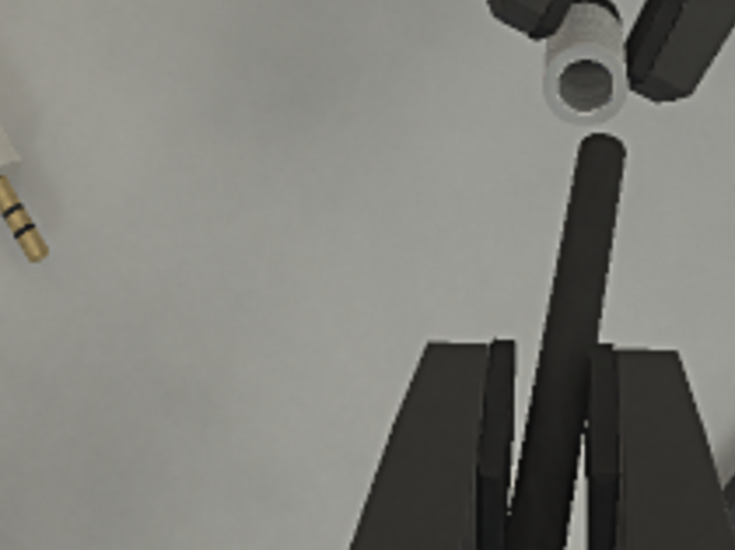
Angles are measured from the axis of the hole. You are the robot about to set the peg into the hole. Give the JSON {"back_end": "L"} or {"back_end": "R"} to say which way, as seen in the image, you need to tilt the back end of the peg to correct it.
{"back_end": "R"}

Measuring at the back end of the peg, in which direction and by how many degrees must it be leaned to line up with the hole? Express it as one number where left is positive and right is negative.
-8°

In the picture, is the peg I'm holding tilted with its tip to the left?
No

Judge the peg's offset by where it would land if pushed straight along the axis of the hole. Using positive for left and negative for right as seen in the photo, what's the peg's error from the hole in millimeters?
-1.6 mm

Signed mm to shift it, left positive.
1.6 mm

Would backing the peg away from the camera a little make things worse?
Yes

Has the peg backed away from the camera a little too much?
Yes

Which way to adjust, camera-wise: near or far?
Near.

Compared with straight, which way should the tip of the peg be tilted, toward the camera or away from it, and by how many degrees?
Away from the camera, 19°

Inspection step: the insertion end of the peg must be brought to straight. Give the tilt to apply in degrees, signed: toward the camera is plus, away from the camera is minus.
-19°
